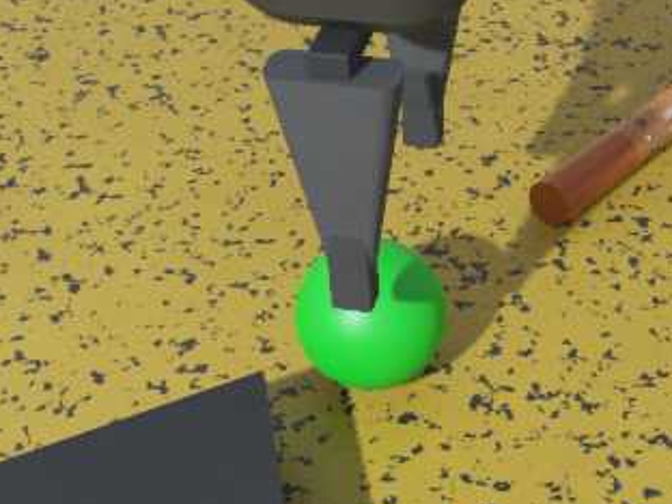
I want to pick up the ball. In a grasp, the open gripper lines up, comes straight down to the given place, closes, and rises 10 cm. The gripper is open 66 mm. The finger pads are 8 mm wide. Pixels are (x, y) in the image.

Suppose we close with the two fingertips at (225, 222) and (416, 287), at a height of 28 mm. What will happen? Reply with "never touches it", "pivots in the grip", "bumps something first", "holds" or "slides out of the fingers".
bumps something first
